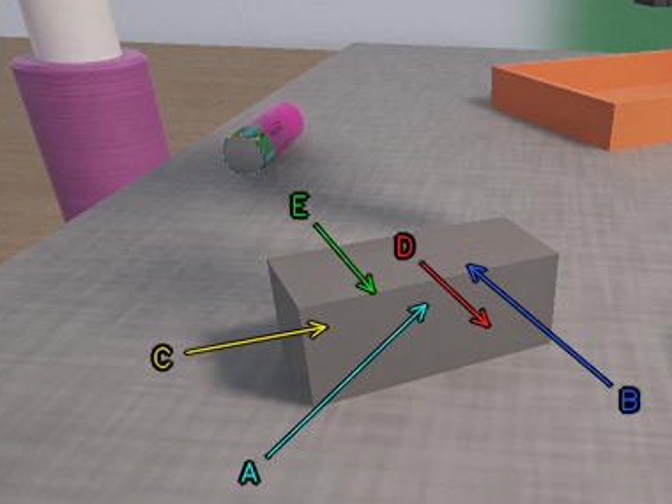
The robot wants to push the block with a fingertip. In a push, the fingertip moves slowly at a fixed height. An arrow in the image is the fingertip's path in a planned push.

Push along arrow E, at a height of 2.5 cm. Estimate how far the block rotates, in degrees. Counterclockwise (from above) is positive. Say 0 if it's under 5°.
33
